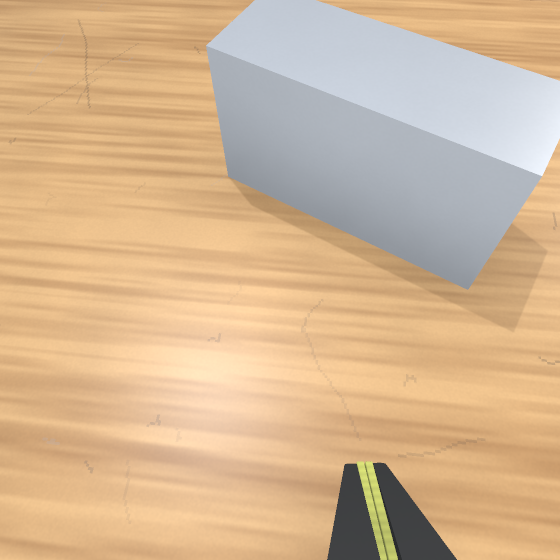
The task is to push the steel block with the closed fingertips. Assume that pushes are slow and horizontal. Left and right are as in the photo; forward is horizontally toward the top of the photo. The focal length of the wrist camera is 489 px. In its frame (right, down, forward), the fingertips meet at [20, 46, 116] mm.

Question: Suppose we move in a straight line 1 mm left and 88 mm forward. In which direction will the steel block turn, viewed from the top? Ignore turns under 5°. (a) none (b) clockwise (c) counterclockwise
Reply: b
